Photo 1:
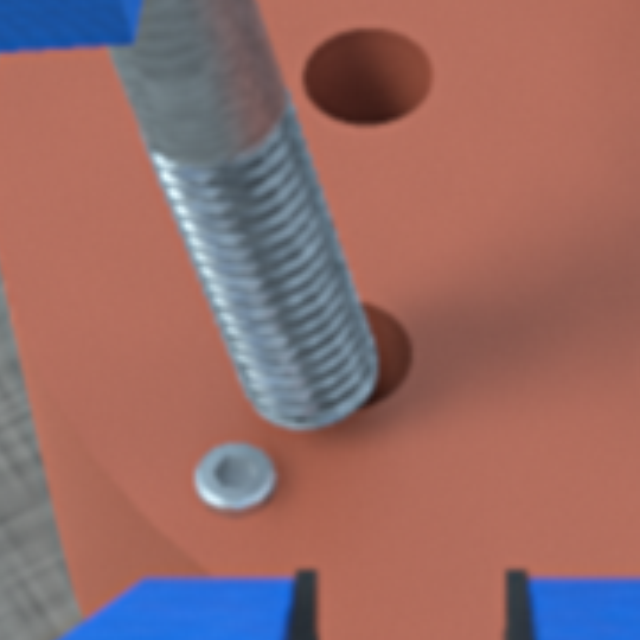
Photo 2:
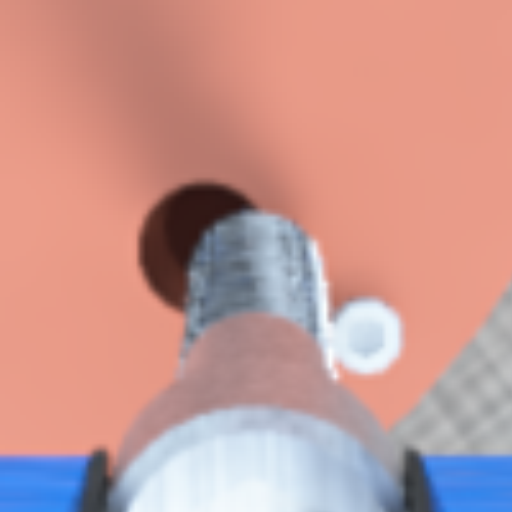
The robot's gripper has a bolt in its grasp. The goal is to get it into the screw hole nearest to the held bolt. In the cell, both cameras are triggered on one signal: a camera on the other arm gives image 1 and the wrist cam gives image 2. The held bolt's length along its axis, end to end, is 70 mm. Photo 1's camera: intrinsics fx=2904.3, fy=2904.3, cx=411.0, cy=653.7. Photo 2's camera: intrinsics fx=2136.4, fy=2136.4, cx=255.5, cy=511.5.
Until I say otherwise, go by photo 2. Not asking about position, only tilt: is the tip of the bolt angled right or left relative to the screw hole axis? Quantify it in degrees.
left, 1°

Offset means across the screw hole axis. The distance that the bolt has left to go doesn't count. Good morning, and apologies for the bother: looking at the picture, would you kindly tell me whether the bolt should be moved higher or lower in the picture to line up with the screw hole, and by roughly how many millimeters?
Higher, by 2.0 mm

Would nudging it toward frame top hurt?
No

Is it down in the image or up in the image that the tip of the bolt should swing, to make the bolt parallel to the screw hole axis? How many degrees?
down, 10°
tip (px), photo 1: (312, 377)
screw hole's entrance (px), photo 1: (342, 355)
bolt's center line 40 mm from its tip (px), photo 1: (196, 61)
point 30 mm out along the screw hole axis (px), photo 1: (327, 124)
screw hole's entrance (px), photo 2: (205, 250)
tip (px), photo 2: (256, 274)
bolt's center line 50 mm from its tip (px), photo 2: (256, 454)
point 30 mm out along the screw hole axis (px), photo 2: (188, 274)
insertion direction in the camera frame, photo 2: [0.02, -0.18, 0.98]
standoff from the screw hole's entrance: 2.8 mm
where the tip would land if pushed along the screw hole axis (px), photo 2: (256, 272)
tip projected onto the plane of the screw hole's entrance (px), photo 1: (314, 396)

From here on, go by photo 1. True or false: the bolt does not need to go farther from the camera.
False

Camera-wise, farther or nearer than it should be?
Nearer

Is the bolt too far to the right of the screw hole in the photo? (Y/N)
N

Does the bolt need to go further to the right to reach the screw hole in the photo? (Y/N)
Y
